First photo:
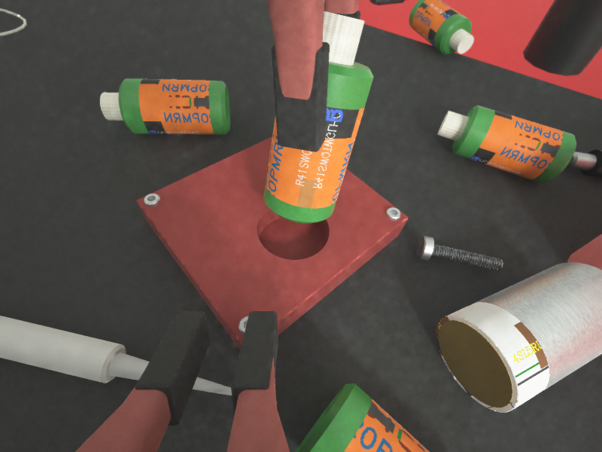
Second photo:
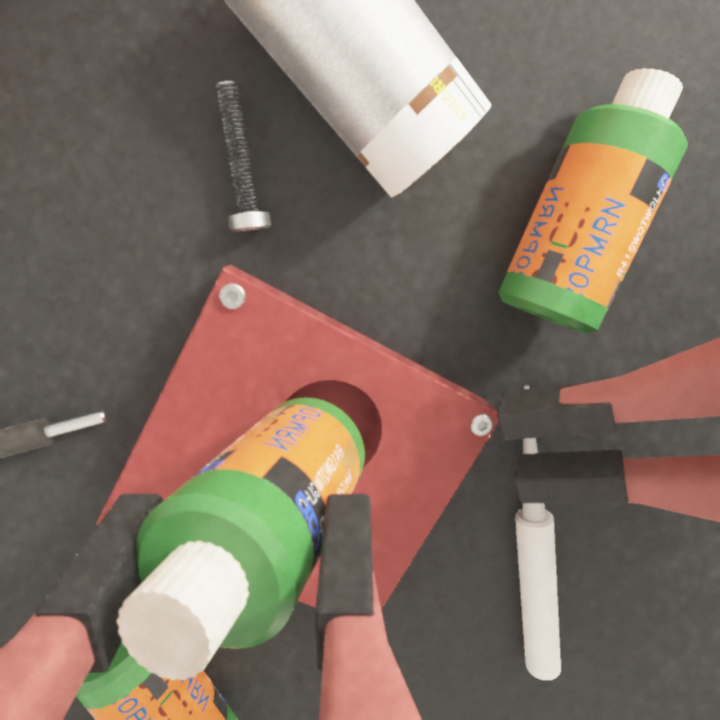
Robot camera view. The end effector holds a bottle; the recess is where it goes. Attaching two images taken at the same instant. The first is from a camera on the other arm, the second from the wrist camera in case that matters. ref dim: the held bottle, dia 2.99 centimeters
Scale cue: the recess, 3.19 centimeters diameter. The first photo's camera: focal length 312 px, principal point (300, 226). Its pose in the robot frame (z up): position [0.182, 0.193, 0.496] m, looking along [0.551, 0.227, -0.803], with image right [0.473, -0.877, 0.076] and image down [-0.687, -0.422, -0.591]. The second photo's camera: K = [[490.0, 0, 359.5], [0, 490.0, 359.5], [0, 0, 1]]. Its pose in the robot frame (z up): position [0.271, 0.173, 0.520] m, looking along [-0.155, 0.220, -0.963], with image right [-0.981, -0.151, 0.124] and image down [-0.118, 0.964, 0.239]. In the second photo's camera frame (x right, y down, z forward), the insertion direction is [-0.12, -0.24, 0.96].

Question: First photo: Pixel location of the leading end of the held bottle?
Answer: (298, 205)
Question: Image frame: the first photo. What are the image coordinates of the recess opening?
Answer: (293, 228)
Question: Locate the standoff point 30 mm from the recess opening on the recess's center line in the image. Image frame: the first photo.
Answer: (298, 179)
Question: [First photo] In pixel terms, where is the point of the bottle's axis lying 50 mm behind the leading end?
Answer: (326, 79)
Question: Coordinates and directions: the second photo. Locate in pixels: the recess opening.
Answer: (328, 431)
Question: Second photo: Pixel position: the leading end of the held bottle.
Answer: (313, 447)
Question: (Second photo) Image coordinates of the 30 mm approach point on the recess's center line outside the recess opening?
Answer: (336, 479)
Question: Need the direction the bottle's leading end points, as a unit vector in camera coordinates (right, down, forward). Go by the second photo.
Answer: [0.22, -0.23, 0.95]
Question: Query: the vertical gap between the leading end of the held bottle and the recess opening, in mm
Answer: 9.9 mm
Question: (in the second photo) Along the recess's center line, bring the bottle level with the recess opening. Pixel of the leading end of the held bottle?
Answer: (312, 433)
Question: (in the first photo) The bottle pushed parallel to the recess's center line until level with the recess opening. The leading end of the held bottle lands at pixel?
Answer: (296, 219)
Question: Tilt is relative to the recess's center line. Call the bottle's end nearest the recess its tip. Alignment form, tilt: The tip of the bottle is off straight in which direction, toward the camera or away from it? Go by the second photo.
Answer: The tip is off straight by 2° away from the camera.
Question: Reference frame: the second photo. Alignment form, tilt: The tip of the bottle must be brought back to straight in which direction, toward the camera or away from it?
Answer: The tip must be brought back 2° toward the camera.
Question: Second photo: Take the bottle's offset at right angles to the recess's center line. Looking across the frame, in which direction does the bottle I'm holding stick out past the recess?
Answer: To the left.
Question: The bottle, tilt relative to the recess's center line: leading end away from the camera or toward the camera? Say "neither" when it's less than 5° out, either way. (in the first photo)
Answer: Toward
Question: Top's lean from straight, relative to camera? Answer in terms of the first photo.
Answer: 19° away from the camera.
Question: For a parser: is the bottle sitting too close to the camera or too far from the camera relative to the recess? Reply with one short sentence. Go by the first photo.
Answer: It is too far from the camera.
